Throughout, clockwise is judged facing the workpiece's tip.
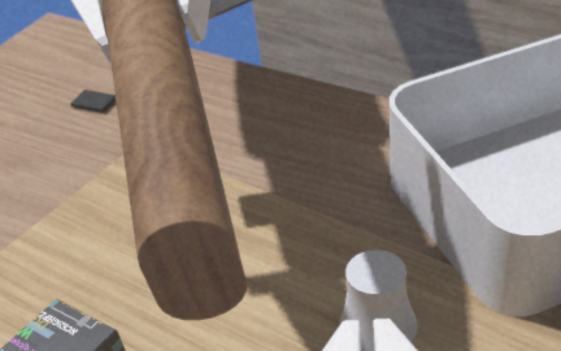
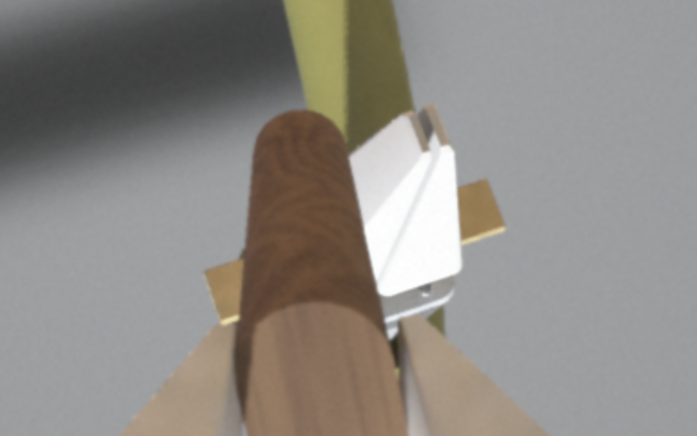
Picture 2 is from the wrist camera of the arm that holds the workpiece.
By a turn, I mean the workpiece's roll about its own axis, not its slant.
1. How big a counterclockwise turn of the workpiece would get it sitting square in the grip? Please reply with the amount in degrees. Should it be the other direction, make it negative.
9
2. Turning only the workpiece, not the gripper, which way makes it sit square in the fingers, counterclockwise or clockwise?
Counterclockwise
